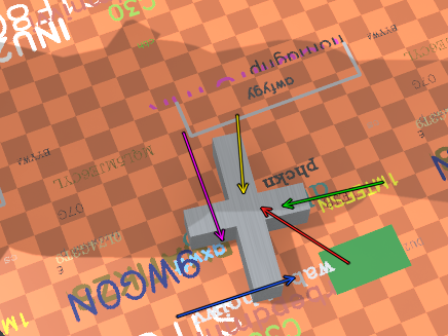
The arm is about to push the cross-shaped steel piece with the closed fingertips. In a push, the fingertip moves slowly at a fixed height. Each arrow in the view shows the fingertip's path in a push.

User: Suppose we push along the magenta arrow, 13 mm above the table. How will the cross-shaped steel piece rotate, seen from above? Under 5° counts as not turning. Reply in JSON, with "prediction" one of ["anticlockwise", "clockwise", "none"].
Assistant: {"prediction": "anticlockwise"}
